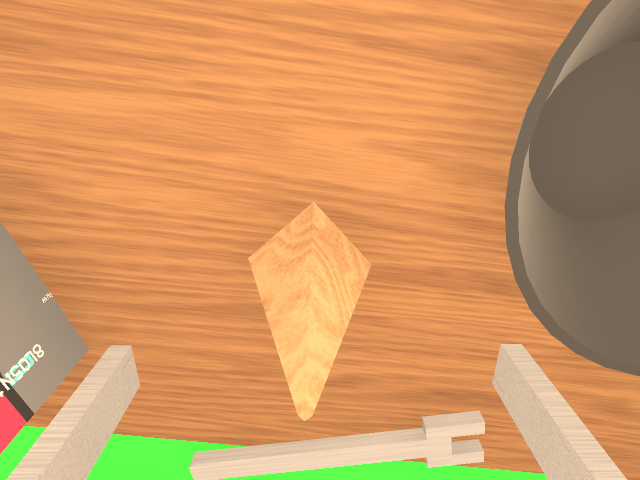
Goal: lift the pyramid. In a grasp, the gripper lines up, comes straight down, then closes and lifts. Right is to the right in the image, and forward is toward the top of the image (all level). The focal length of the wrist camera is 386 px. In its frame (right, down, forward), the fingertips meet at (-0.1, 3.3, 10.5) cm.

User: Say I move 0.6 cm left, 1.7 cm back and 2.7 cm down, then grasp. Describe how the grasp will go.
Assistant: It slips out as the fingers close.

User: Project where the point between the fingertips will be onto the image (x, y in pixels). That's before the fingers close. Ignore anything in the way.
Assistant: (300, 350)
